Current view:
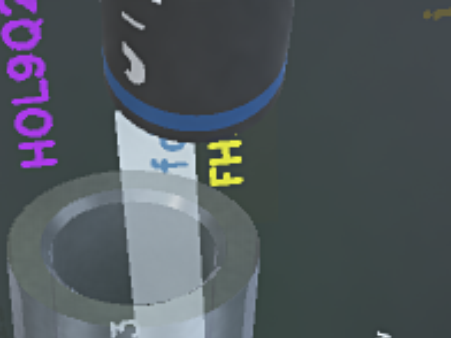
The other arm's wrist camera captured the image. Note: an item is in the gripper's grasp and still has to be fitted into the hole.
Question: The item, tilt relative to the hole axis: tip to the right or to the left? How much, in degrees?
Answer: 0 degrees

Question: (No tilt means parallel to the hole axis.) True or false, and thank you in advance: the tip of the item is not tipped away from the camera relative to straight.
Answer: False

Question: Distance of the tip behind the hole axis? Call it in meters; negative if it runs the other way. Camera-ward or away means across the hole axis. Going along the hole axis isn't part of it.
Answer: 0.0006

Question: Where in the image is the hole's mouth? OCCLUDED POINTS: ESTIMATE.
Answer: (133, 244)

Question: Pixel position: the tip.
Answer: (193, 74)

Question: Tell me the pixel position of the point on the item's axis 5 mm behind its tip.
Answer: (196, 10)

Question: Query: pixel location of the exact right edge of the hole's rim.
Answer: (217, 245)

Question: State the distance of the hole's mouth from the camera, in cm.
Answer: 8.8 cm

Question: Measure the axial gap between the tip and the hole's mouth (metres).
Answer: 0.0118

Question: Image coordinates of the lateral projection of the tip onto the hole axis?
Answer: (133, 78)

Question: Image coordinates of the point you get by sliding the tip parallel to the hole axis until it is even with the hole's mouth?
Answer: (187, 239)
